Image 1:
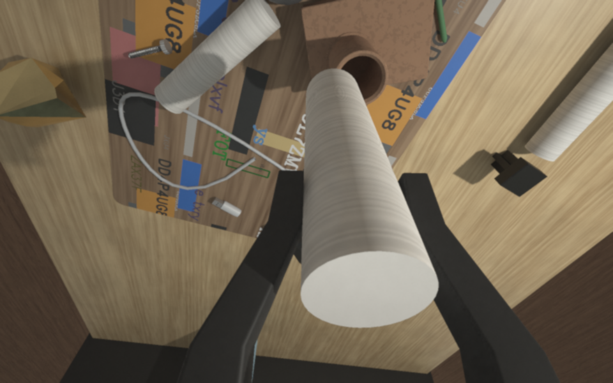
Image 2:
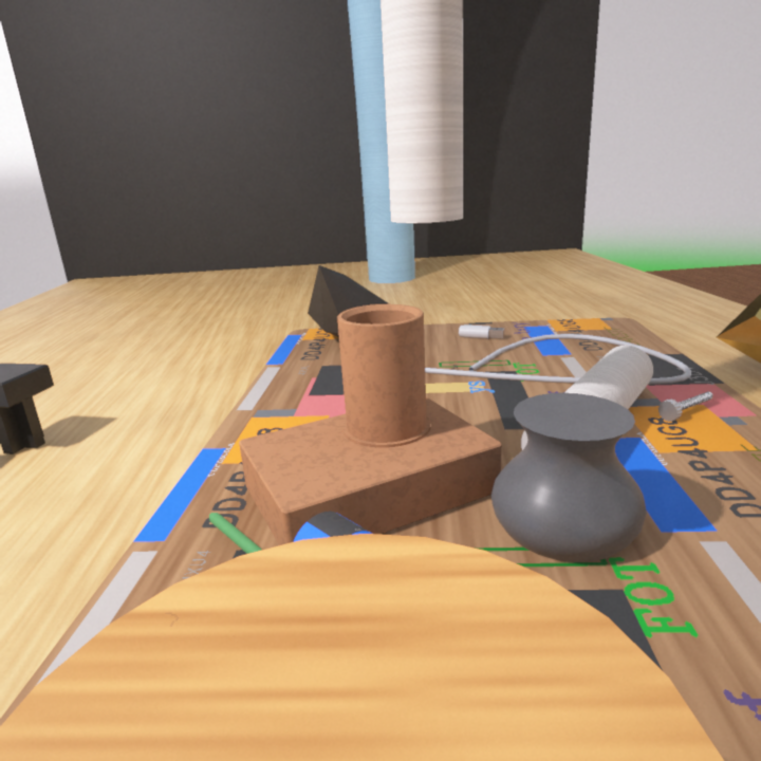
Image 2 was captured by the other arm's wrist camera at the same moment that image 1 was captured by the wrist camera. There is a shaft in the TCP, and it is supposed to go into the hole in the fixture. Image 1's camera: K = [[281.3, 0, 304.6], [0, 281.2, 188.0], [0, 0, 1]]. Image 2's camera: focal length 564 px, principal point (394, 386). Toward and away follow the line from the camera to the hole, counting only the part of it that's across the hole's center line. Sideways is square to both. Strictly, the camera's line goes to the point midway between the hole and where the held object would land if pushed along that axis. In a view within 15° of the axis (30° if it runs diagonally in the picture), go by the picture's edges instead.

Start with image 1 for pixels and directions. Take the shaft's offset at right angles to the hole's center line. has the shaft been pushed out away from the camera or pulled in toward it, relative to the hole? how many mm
pulled in toward the camera, 11.1 mm

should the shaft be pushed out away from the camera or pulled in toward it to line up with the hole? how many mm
pushed out away from the camera, 11.1 mm

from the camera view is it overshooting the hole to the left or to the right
to the left

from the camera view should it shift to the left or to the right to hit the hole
to the right

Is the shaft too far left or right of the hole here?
left
